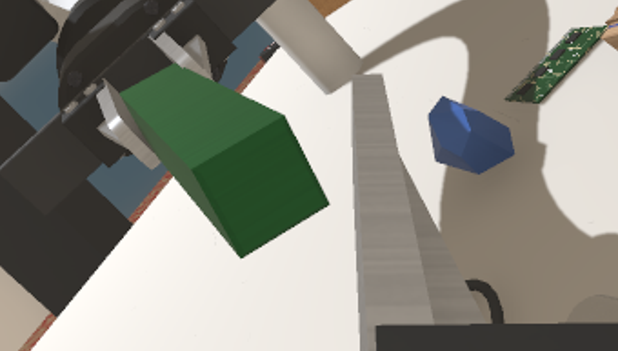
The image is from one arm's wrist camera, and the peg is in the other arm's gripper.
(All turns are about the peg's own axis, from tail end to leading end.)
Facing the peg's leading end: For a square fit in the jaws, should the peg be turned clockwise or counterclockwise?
Counterclockwise
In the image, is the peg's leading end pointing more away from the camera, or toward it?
Toward
